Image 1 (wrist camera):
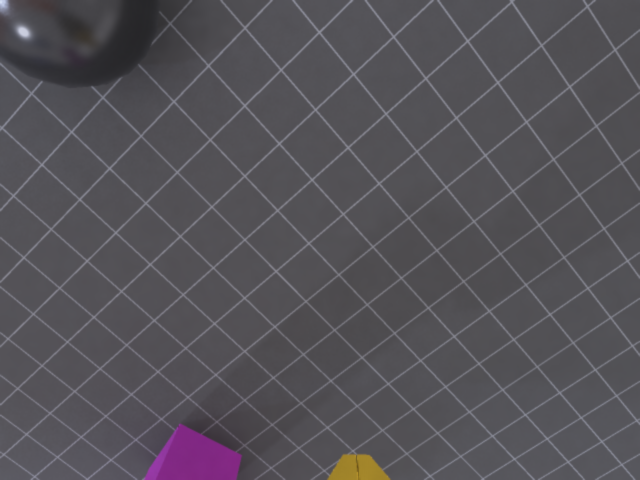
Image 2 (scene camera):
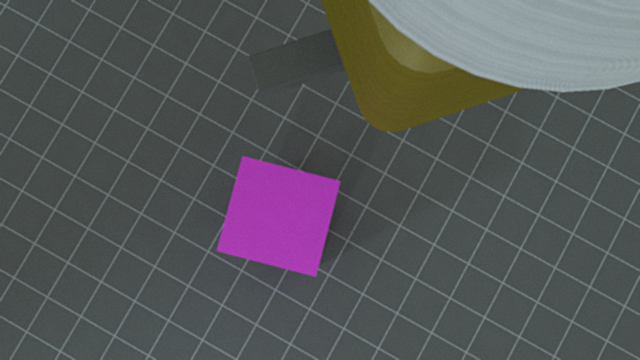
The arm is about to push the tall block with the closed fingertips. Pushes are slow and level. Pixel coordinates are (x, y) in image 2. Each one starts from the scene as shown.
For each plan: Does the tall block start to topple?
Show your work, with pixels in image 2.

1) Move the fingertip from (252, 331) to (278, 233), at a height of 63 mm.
Center of mass: (285, 221)
The push is 63 mm up, and the edge of the base is 13 mm past the center of mass.
Tipping takes table friction over about 0.2, and most tables have more.
Answer: Yes.

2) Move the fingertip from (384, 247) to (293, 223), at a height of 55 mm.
Center of mass: (285, 221)
The push is 55 mm up, and the edge of the base is 14 mm past the center of mass.
Tipping takes table friction over about 0.3, and most tables have more.
Answer: Yes.
